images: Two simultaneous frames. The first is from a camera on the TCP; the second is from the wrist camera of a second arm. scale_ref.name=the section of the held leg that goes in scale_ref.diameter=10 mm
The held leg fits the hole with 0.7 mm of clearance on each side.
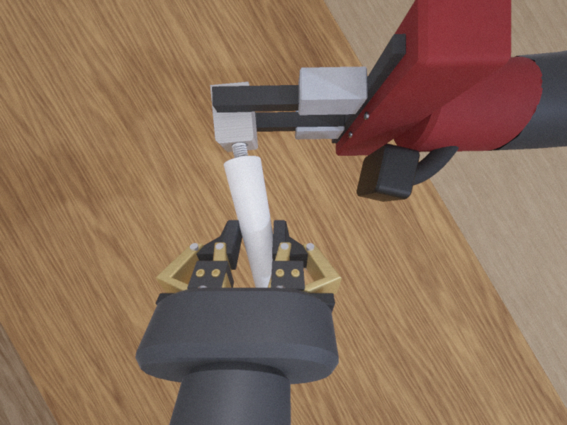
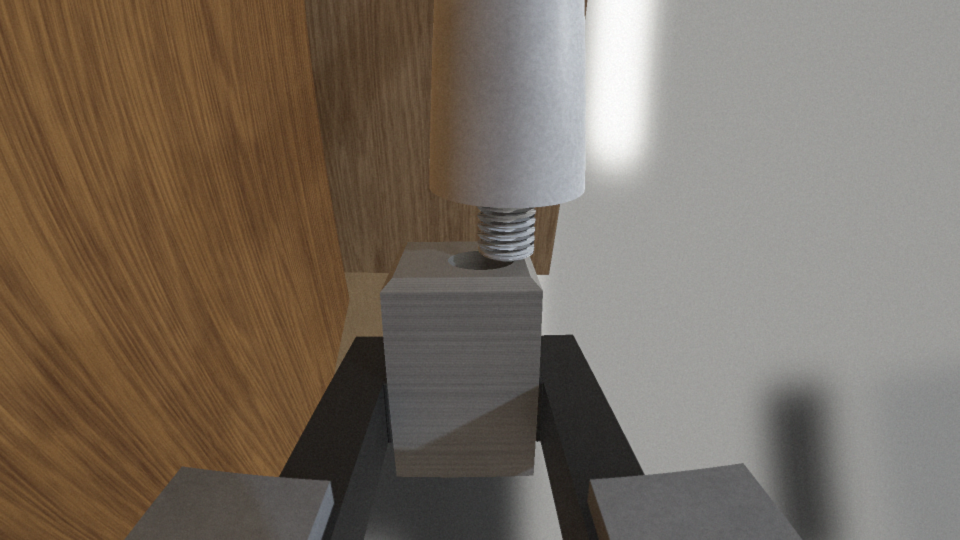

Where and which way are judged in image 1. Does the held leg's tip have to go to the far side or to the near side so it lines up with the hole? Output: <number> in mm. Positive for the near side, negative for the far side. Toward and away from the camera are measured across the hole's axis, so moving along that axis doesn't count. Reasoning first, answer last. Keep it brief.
Image 1: leading end at (238, 145), hole at (240, 145)
Image 2: leading end at (505, 250), hole at (480, 259)
Let g be the gap along the axis, d the offset away from image 1's camera, and s the offset to the right in image 1
s ≈ -0.9 mm
In image 1 it looks 0.2 mm out along the axis: 0.95 g + 0.3 d = 0.2
In image 2 it looks 4.3 mm across the axis (right is positive): -0.99 d - 0.16 s = 4.3
Solving: g = 1.5 mm, d = -4.2 mm
Answer: -4.2

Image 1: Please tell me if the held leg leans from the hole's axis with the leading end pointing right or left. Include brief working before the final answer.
Leading end at (238, 145)
50 mm back along its center line: (253, 216)
If it were straight, that would be at (245, 217)
The difference has a component of 8.3 px right
At about 1.46 px/mm, that's 8.3 / 1.46 = 5.7 mm
Its rear end leans asin(5.7 / 50) = 7° that way, so its leading end points left
Answer: left

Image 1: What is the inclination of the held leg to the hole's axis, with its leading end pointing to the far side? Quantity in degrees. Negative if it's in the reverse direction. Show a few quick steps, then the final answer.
If it were straight, the held leg would be seen about 72° from end-on
It's seen about 71° from end-on
Its rear end leans 72 - 71 = 1° to the near side, so its leading end points to the far side
Answer: +1
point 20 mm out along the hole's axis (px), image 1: (242, 173)
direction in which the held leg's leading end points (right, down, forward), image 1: [-0.21, -0.98, -0.01]
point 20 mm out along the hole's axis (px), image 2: (480, 143)
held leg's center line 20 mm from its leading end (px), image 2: (507, 135)
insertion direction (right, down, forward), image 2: [0.00, 0.95, 0.30]
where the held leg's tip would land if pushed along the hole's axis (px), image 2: (505, 259)
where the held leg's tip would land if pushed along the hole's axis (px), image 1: (238, 143)

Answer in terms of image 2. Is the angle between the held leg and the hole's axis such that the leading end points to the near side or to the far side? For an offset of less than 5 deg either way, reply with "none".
far side

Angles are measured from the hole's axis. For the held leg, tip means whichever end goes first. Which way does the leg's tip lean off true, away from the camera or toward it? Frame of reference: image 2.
Away
